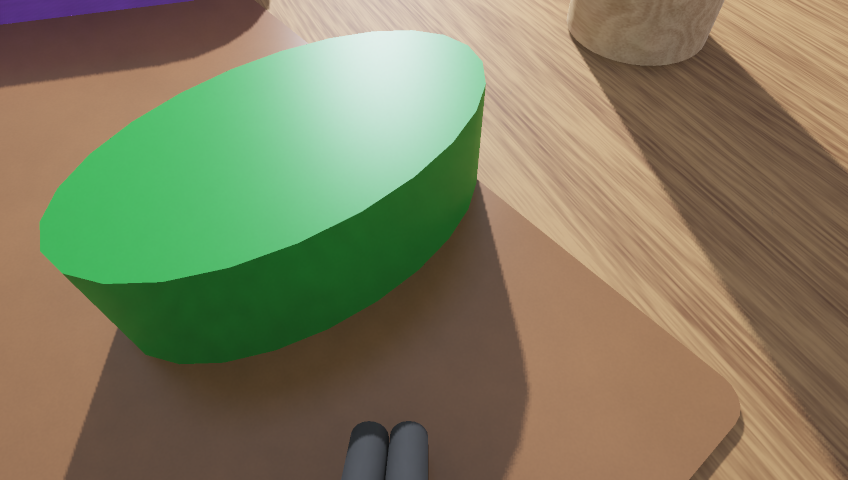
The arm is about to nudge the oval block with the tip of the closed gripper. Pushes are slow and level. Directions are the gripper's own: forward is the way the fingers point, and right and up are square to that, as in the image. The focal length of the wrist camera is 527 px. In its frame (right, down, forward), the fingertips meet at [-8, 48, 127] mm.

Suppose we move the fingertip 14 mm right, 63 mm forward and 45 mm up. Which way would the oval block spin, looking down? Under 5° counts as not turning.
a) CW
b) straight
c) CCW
c
